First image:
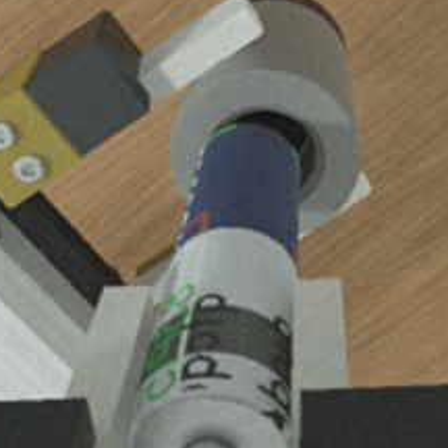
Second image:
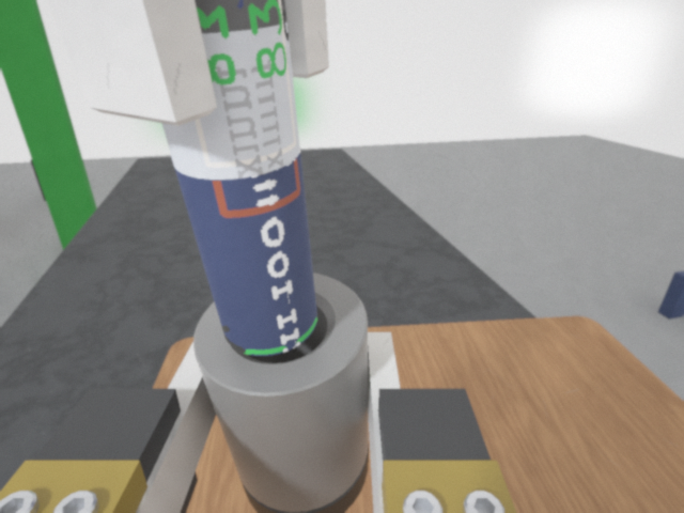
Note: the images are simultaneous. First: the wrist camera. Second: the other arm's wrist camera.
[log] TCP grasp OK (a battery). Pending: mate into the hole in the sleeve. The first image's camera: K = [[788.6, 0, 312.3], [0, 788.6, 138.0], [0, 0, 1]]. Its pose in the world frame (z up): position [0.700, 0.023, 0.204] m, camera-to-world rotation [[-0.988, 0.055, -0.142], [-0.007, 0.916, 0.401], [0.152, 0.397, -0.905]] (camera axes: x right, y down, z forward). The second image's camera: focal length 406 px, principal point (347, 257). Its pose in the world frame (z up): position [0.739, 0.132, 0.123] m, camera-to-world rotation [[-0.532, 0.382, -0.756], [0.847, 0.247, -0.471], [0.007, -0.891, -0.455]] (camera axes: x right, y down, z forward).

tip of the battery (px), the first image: (248, 168)
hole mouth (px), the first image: (265, 160)
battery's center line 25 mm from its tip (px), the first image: (238, 245)
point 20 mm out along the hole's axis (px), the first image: (260, 218)
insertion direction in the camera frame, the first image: [-0.01, -0.44, 0.90]
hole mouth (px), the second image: (281, 321)
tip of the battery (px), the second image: (271, 321)
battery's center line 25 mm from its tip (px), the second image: (249, 208)
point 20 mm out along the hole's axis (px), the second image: (267, 239)
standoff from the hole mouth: 2.7 mm
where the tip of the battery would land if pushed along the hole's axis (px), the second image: (273, 331)
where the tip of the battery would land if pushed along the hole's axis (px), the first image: (249, 161)
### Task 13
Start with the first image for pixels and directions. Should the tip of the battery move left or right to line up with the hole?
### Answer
right
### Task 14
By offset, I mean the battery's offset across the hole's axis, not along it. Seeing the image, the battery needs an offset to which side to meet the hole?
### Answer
The right
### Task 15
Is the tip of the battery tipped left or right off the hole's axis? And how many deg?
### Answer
0°
